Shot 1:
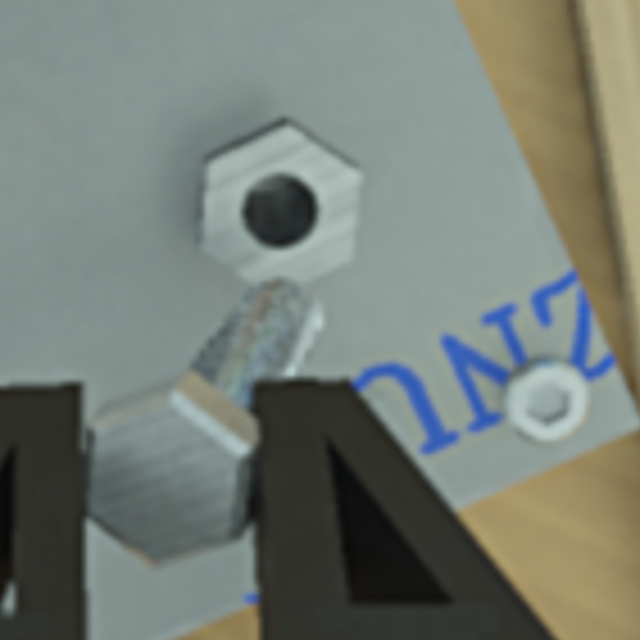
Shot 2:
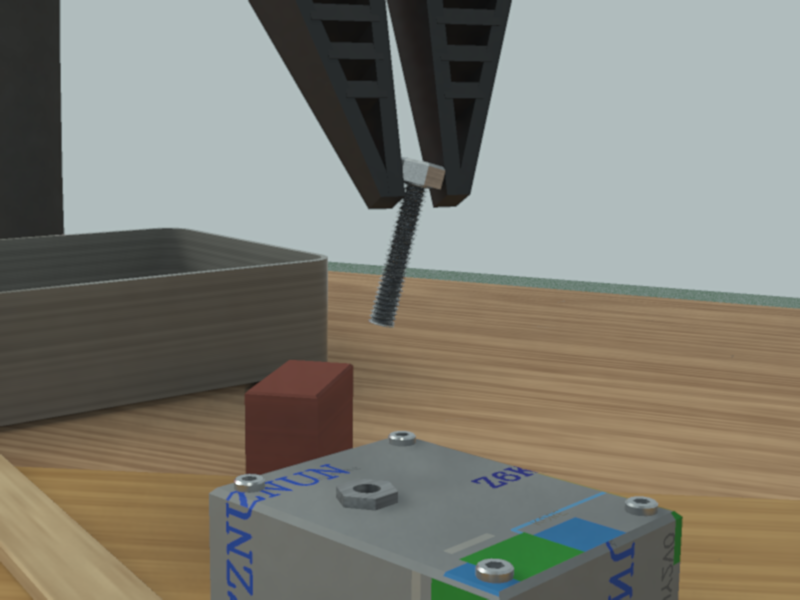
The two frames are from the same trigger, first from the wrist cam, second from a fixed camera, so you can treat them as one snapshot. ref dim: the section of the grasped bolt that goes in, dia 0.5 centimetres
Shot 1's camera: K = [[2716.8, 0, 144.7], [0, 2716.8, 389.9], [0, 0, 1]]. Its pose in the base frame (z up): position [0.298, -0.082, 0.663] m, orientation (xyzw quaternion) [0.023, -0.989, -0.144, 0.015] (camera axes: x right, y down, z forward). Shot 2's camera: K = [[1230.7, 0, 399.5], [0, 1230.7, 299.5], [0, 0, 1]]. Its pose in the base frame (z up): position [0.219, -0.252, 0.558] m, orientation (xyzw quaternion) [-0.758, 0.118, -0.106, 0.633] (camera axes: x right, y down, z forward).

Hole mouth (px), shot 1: x=280, y=211
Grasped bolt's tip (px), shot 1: x=281, y=318
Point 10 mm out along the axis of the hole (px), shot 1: x=291, y=245
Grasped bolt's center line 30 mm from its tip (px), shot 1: x=164, y=481
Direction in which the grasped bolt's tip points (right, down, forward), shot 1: [0.23, -0.28, 0.93]
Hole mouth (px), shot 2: x=366, y=488
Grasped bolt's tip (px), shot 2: x=381, y=324
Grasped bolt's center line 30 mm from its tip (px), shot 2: x=421, y=164
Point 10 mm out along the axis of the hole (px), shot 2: x=367, y=436
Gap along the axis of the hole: 31.2 mm
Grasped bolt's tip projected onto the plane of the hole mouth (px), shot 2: x=379, y=488
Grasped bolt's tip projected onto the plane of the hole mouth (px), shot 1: x=248, y=198
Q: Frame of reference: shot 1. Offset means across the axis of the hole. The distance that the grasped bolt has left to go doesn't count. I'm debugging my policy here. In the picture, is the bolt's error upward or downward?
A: Upward
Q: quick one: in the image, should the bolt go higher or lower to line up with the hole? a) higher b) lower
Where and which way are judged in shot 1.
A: b
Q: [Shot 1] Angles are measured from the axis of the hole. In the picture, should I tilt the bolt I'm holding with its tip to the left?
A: Yes
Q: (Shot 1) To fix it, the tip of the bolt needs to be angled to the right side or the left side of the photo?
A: It needs to be angled to the left side.
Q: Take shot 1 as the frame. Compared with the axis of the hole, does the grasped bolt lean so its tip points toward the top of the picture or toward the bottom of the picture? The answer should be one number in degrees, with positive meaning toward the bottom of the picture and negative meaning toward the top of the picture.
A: 0.0
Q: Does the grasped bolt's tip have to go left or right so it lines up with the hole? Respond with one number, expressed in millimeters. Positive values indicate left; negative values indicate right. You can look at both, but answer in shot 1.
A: -2.2
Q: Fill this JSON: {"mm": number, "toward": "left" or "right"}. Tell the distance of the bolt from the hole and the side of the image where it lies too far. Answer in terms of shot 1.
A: {"mm": 2.2, "toward": "left"}
